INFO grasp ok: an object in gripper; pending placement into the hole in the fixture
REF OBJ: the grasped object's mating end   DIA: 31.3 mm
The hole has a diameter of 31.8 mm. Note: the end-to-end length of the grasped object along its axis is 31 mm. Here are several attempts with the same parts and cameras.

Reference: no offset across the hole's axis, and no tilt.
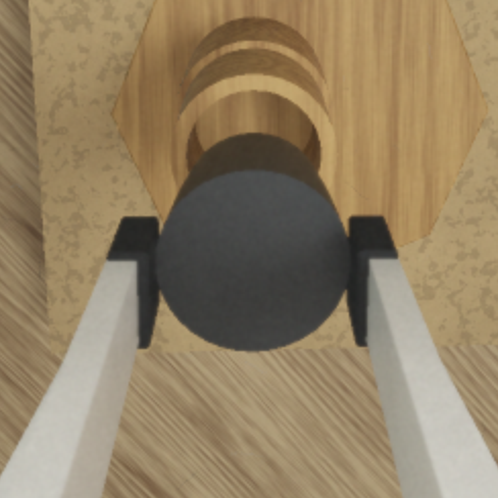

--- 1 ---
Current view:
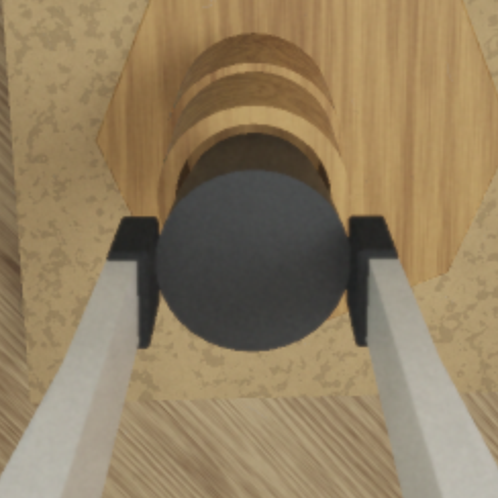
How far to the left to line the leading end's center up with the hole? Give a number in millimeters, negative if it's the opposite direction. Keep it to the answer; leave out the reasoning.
0.0
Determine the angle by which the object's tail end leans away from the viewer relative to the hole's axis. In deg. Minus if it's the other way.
0.0
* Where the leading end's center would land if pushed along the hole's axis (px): (253, 198)
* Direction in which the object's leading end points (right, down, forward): [-0.04, -0.21, 0.98]

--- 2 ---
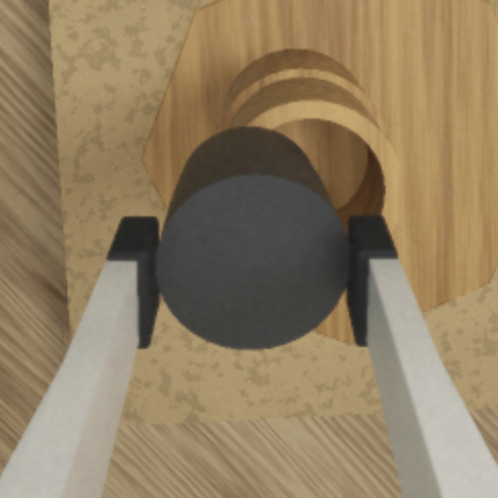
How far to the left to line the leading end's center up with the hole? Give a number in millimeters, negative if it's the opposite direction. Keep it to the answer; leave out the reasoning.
-12.7
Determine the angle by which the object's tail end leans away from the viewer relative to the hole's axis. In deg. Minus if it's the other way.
+8.1
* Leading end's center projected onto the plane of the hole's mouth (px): (248, 184)
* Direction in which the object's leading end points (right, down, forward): [-0.08, -0.27, 0.96]

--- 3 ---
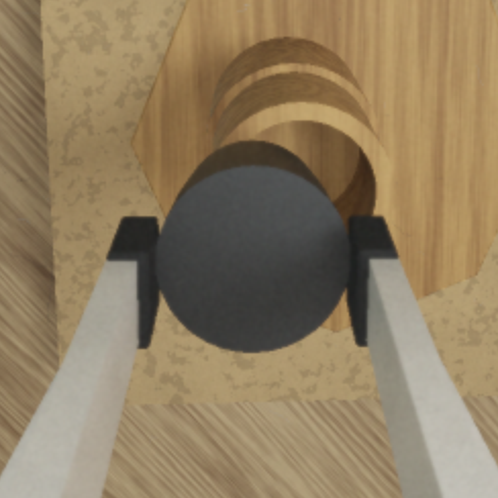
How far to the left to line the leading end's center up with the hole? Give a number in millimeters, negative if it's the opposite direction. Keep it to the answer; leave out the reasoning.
-10.1
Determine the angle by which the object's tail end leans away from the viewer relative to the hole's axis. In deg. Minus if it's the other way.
-2.8
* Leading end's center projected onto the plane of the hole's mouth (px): (252, 202)
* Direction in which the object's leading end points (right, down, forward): [-0.05, -0.14, 0.99]
